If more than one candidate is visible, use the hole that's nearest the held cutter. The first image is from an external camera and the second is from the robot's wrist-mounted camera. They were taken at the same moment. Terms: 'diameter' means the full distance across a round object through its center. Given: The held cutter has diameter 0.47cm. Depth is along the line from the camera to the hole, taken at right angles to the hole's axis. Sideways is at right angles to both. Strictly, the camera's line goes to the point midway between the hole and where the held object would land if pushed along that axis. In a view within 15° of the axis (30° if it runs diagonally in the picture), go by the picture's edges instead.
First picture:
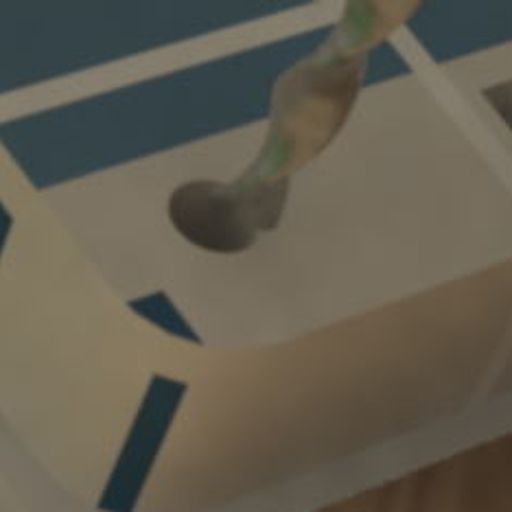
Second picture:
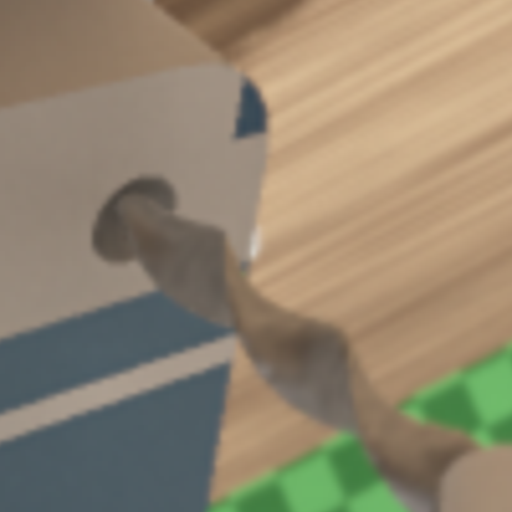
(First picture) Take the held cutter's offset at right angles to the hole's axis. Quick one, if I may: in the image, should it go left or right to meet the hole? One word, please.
left

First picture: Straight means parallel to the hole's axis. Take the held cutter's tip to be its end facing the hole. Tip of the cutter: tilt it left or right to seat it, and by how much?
Right by 6°
